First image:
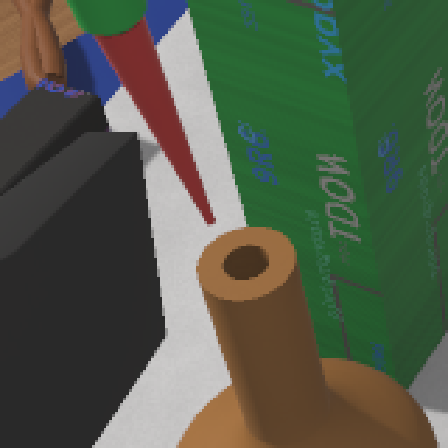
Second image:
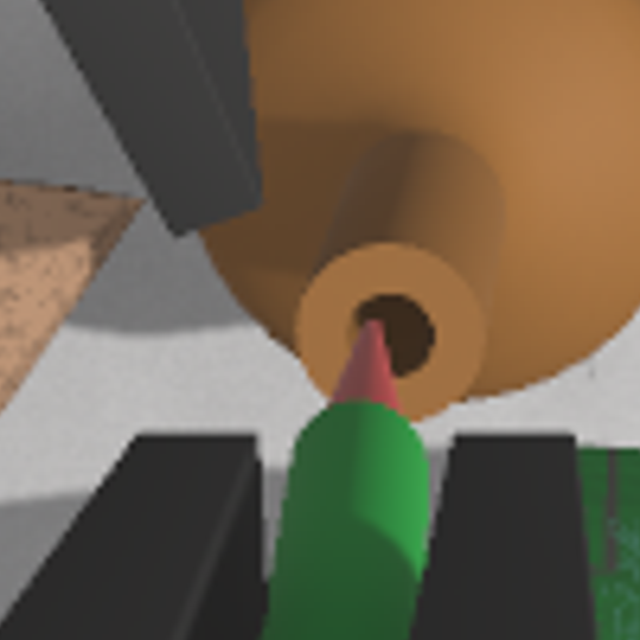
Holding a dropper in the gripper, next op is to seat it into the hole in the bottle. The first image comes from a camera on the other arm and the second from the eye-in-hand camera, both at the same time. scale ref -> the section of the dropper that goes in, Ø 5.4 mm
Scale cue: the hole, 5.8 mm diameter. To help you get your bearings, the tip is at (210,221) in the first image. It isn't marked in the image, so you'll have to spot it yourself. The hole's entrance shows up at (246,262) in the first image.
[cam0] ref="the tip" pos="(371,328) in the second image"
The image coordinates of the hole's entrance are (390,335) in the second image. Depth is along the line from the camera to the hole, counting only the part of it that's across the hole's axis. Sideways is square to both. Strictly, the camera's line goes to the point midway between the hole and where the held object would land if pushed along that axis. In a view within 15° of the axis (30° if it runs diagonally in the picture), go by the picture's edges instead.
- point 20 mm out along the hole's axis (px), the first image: (214,150)
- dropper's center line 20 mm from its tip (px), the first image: (155,102)
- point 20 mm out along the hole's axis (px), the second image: (364,433)
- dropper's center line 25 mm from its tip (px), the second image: (362,428)
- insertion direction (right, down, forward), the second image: [0.00, -0.37, 0.93]
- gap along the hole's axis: 12.0 mm
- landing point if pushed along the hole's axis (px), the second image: (386,275)
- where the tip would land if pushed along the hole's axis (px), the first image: (230,285)
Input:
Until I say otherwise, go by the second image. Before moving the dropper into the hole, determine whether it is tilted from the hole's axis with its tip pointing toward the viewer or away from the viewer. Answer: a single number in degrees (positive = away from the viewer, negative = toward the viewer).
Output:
5.1
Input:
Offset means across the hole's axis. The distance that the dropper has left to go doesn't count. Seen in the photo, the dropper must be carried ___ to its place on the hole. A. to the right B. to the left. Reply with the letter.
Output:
A
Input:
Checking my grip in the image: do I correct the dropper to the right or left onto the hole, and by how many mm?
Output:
Right, 1.3 mm
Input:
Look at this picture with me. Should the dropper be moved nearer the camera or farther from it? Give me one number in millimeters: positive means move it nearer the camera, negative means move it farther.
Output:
-3.9 mm
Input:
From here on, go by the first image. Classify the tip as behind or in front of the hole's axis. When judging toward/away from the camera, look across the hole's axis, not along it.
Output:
in front
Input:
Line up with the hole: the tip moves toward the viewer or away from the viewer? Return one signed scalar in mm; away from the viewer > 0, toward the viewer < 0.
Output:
3.1
